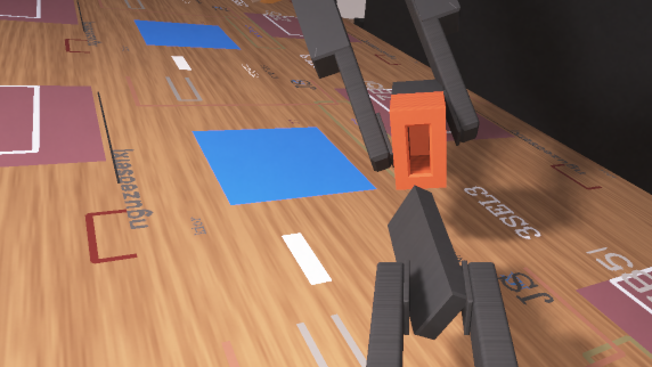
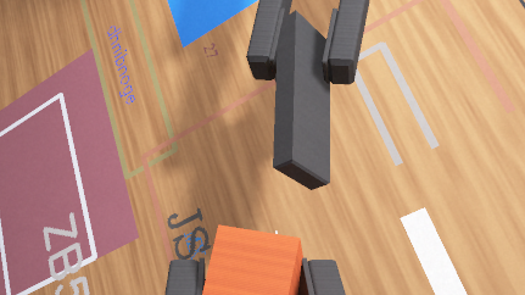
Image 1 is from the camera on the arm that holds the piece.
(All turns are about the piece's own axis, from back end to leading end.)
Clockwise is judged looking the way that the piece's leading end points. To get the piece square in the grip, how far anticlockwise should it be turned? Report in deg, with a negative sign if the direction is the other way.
32.3
